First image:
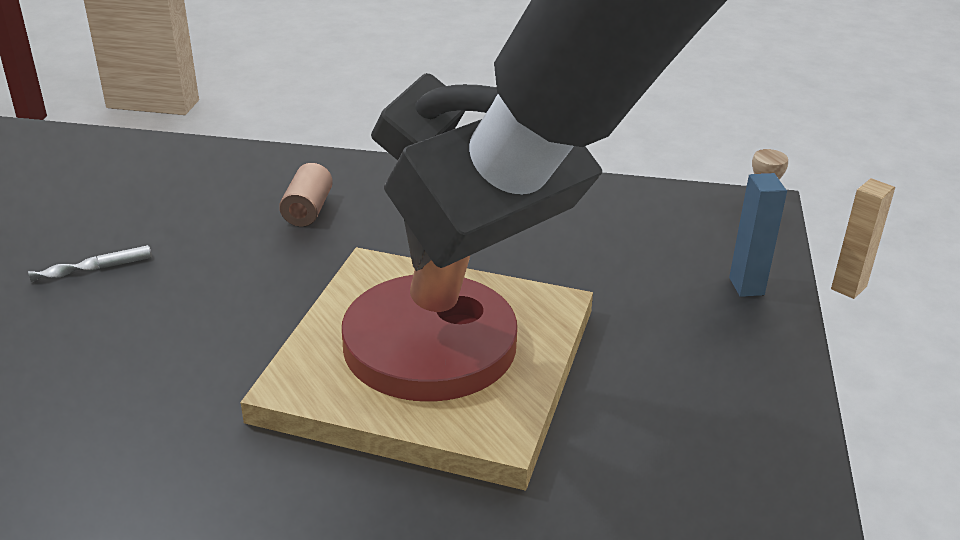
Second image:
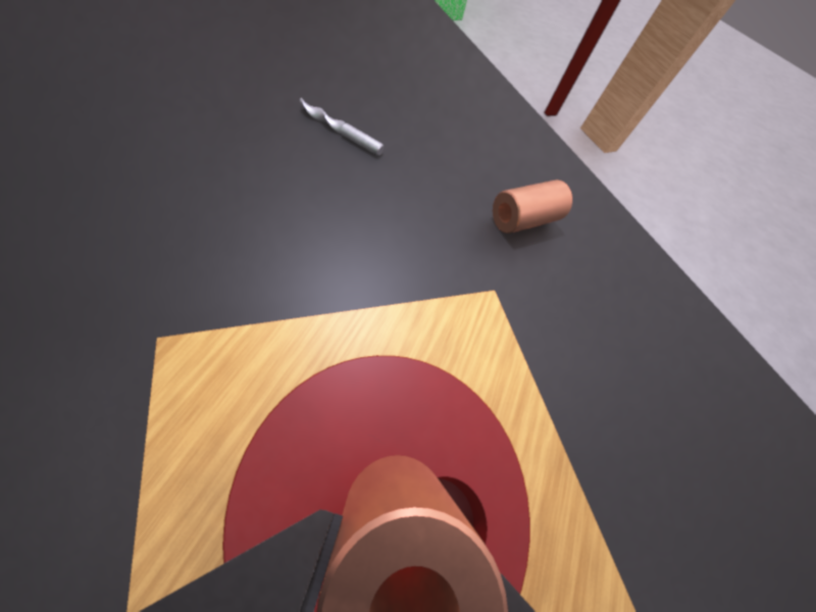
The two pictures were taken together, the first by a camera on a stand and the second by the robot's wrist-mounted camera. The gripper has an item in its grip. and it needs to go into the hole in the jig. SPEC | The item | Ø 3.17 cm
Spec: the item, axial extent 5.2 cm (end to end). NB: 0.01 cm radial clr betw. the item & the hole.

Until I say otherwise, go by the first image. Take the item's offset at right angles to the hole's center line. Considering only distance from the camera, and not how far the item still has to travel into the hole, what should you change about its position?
Move it farther from the camera
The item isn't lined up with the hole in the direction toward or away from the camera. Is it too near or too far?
Too near
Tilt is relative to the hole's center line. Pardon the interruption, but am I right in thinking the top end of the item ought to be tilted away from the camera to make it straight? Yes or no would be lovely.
Yes
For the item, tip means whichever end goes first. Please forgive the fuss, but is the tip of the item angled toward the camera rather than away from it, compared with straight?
No
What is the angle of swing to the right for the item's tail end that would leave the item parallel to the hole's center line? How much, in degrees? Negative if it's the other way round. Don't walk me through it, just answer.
-10
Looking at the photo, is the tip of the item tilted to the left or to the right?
To the left.
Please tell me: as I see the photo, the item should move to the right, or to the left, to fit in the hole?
To the right
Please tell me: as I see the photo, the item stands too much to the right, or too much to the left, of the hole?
Too much to the left
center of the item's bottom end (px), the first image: [434, 293]
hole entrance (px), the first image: [459, 309]
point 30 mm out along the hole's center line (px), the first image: [460, 273]
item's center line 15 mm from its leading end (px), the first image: [438, 277]
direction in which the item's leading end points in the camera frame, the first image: [-0.20, 0.68, 0.71]
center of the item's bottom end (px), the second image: [396, 510]
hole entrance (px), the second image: [447, 523]
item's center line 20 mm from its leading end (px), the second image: [400, 537]
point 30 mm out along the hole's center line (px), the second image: [473, 530]
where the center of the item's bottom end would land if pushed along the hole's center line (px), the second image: [387, 508]
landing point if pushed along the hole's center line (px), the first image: [434, 325]
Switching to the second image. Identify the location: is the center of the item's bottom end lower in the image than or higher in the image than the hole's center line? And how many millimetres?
5.1 mm higher
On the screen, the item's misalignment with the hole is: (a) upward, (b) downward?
(a) upward
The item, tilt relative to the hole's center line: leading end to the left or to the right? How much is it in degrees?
4 degrees right
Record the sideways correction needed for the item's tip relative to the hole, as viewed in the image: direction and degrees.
Left, 4°
